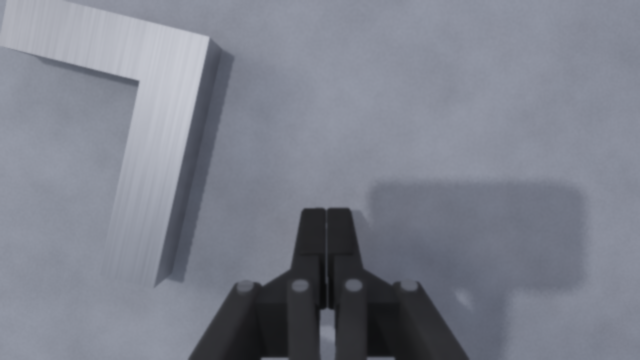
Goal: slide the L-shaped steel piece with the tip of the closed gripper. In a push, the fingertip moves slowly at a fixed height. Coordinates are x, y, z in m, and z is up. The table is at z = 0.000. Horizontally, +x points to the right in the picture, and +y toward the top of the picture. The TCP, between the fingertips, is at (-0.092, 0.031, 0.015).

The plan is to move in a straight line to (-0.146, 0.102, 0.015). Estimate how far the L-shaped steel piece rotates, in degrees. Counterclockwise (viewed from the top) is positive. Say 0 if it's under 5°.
19

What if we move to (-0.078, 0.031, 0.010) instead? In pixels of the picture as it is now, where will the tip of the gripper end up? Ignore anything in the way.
(362, 232)

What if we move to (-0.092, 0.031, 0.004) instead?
(326, 230)
